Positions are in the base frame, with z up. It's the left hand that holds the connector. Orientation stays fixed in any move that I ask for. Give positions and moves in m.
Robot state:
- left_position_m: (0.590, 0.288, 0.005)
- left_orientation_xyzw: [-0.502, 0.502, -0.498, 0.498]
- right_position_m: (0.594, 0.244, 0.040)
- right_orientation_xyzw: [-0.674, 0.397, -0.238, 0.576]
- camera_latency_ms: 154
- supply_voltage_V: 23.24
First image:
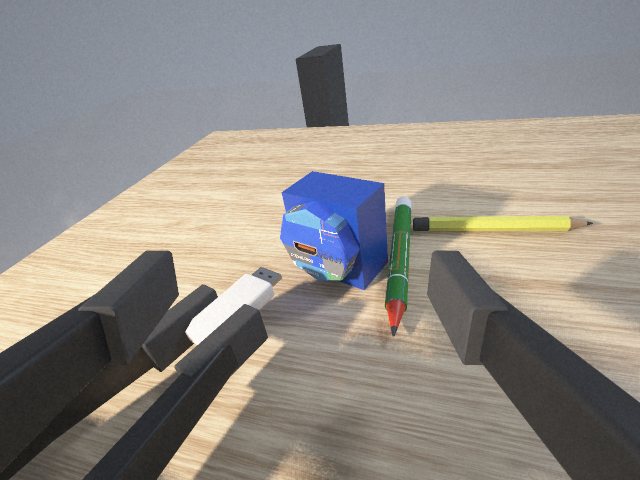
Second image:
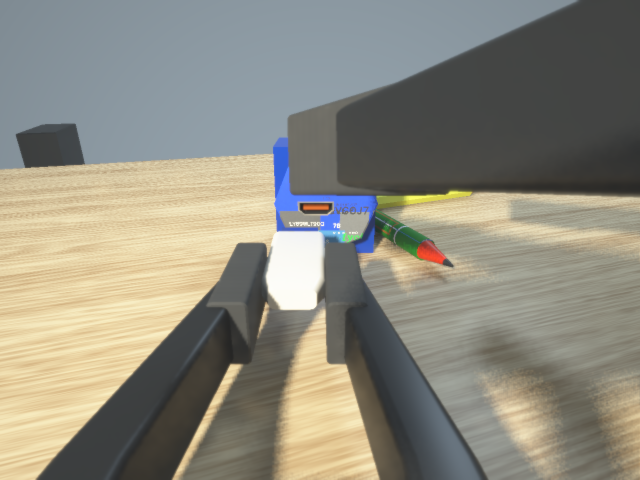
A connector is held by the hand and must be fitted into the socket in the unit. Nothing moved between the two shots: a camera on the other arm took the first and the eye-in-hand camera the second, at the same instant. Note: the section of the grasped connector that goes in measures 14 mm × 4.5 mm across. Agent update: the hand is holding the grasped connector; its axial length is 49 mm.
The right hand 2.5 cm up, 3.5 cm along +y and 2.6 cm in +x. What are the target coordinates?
(0.620, 0.279, 0.065)
